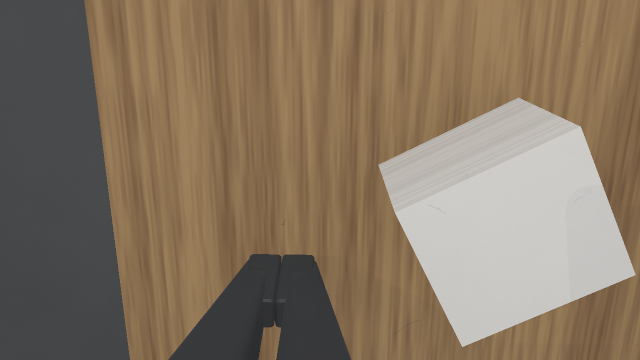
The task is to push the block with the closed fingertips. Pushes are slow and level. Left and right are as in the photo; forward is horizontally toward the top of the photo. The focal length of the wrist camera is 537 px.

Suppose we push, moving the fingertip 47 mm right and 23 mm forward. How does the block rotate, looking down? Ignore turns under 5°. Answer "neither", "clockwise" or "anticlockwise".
clockwise
